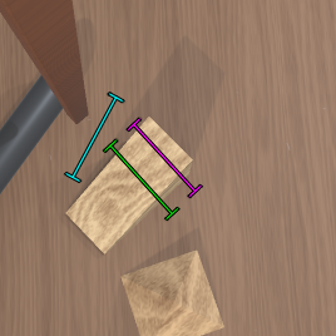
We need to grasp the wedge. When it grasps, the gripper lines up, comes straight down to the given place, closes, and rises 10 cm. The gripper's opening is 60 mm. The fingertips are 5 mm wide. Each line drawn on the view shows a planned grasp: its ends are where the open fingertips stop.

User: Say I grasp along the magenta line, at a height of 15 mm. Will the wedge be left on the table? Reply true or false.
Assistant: false
